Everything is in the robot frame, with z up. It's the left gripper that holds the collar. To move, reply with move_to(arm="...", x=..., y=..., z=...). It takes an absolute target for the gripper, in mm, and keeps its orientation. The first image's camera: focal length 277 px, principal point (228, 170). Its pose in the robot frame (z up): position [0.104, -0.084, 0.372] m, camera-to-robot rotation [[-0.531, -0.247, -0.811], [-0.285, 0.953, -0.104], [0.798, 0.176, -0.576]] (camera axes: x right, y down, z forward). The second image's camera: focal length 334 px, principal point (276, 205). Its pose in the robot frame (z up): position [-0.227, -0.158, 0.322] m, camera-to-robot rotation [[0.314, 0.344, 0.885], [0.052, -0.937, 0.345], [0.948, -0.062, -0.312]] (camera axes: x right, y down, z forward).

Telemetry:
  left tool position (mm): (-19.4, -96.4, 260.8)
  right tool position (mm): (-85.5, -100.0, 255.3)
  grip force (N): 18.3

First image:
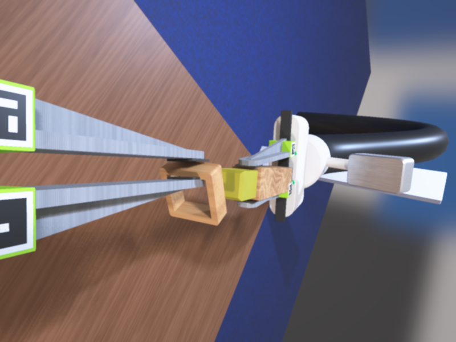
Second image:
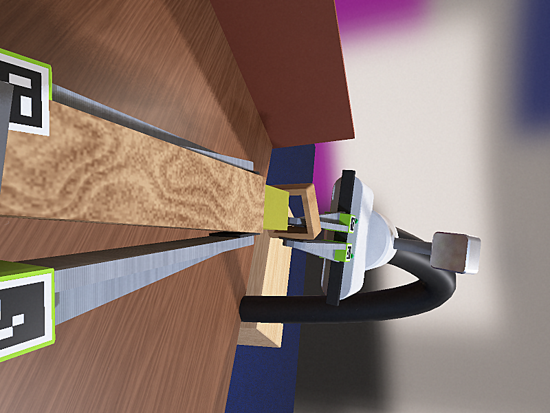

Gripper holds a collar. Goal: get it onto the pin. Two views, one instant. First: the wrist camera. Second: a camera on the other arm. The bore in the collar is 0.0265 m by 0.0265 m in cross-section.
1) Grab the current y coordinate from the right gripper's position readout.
-100.0 mm

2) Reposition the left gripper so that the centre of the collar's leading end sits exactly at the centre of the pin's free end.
move_to(arm="left", x=-47.8, y=-104.0, z=261.6)
